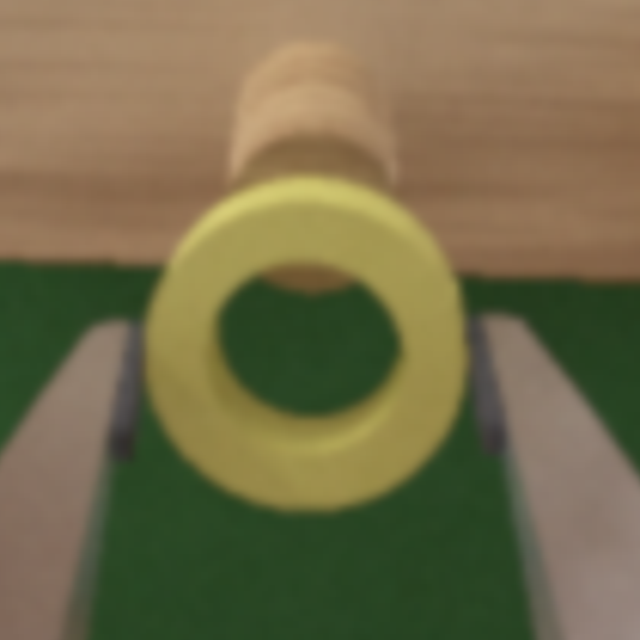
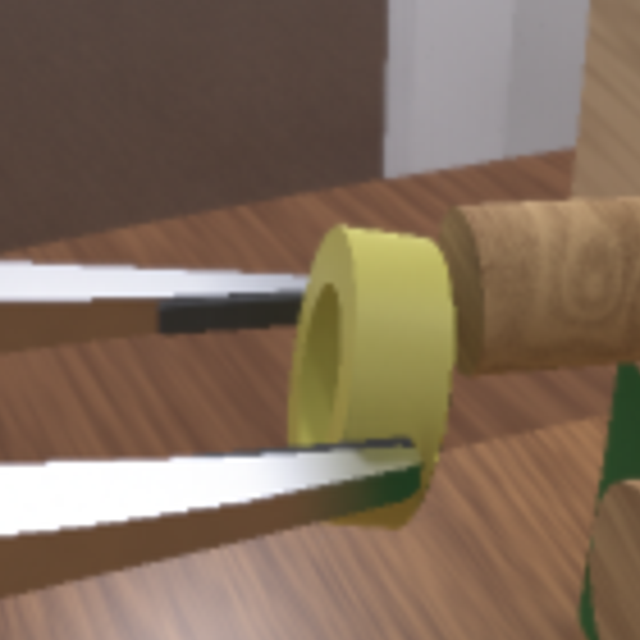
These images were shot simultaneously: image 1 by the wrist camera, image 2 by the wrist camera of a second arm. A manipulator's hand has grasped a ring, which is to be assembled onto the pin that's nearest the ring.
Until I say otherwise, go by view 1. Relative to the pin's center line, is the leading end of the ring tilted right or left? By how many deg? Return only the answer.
3° right
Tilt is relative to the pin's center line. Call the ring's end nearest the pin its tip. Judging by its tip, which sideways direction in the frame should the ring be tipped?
Left
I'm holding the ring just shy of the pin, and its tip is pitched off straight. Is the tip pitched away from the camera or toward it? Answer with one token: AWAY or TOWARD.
AWAY
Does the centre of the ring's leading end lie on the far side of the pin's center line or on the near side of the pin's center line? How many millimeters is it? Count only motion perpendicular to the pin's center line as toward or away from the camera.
11.8 mm to the far side
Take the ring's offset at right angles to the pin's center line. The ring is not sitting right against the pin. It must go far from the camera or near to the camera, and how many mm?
Near to the camera, by 11.8 mm.
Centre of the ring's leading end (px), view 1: [310, 329]
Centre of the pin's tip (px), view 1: [312, 212]
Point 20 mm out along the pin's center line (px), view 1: [311, 293]
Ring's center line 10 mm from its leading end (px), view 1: [304, 356]
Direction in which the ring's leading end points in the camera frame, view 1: [0.06, -0.24, 0.97]
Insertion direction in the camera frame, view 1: [0.00, -0.42, 0.91]
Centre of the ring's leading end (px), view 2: [408, 384]
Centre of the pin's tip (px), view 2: [459, 291]
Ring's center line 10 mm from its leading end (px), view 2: [326, 374]
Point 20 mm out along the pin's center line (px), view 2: [286, 304]
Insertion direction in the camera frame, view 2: [0.98, -0.09, 0.16]
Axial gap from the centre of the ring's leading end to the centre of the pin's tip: 5.5 mm
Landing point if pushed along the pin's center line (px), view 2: [453, 380]
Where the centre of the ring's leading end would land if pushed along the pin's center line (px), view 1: [310, 306]
